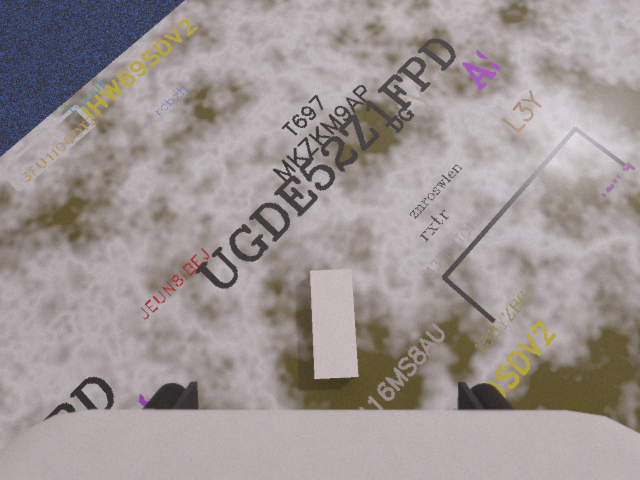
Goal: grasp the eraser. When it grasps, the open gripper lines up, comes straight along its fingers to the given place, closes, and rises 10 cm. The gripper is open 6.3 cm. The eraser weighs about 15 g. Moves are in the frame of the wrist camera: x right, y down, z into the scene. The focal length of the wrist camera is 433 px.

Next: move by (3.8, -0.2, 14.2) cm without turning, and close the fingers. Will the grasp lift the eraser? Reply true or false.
false

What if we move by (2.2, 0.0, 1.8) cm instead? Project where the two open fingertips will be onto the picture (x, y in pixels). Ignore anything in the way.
(292, 385) and (513, 385)

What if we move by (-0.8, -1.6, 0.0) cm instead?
(165, 346) and (423, 346)
